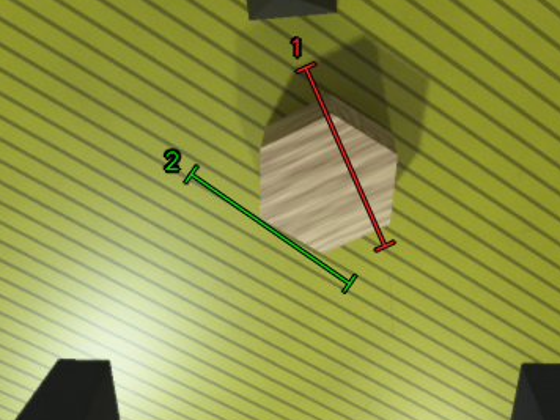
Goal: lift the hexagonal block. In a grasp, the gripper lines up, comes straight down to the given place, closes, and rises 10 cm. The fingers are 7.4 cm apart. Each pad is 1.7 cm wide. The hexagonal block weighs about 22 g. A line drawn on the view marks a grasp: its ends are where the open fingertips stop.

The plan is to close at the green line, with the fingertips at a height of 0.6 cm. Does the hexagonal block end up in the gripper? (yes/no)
no
